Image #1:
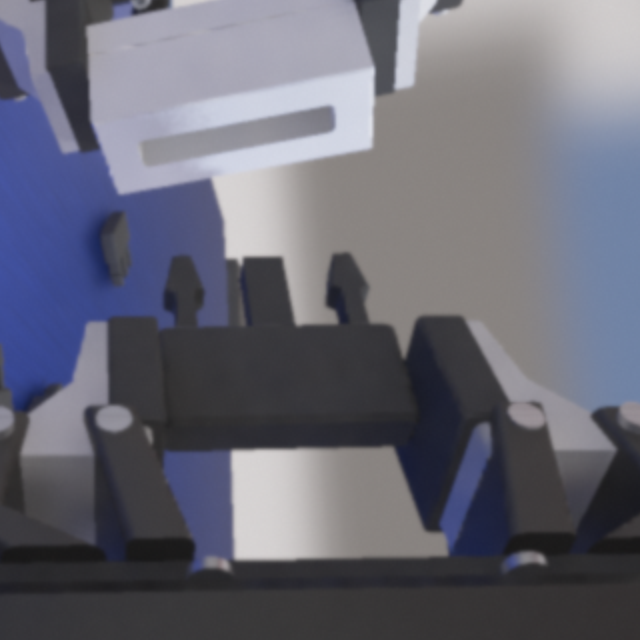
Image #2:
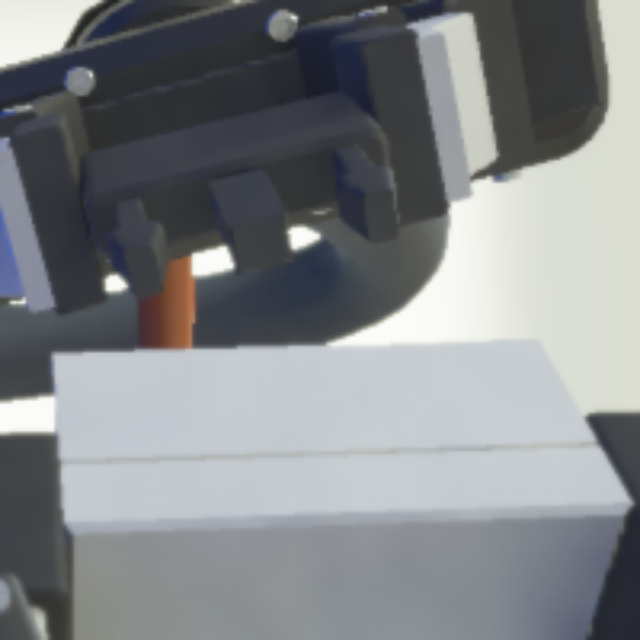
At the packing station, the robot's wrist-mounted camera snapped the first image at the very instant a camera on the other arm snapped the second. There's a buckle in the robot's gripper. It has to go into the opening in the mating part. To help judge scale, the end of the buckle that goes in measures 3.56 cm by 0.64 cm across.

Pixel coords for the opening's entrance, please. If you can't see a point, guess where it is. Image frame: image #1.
(236, 137)
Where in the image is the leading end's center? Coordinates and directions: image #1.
(260, 266)
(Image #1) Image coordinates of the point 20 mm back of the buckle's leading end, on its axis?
(275, 355)
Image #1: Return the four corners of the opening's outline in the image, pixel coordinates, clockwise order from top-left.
(135, 142), (335, 103), (335, 132), (143, 168)
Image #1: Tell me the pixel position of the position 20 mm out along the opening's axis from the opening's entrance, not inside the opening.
(250, 222)
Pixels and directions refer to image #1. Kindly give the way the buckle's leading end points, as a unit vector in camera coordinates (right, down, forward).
[-0.03, -0.75, 0.66]
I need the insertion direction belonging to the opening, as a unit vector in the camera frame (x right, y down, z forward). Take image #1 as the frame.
[-0.06, -0.84, 0.54]
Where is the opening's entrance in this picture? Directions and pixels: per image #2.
(287, 424)
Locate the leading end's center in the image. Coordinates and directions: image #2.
(262, 245)
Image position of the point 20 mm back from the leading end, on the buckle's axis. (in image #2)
(235, 188)
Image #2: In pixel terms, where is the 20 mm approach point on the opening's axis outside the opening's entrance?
(258, 322)
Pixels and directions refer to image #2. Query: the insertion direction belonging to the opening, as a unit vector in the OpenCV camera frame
[0.04, 0.60, -0.80]
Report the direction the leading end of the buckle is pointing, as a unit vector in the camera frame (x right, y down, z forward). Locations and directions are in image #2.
[0.04, 0.48, -0.88]
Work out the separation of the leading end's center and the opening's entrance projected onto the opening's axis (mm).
24 mm
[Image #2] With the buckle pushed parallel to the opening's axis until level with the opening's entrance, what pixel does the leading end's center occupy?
(298, 361)
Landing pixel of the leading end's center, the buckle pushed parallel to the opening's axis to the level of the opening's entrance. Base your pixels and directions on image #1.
(243, 165)
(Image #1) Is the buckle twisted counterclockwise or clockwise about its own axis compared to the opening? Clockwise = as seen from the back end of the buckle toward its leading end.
Clockwise
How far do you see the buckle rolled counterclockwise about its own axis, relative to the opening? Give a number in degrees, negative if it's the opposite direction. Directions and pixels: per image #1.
-12
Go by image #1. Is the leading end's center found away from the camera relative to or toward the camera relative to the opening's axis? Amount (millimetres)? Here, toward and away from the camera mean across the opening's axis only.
Away, 8 mm
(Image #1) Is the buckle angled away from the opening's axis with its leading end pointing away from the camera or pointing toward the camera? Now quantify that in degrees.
Away, 9°
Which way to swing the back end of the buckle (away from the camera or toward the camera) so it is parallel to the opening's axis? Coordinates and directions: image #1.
Away
